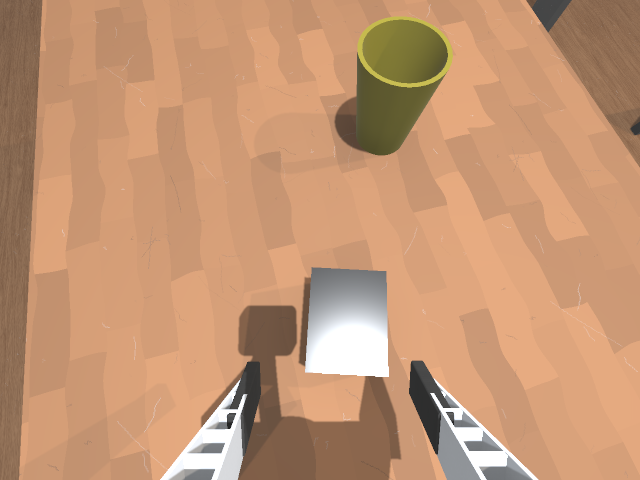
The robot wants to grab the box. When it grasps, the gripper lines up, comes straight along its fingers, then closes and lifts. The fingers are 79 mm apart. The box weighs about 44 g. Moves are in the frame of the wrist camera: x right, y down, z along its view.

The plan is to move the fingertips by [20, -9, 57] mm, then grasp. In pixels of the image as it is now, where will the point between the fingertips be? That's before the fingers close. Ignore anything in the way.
[359, 329]

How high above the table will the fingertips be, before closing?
28 mm

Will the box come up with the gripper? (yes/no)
yes
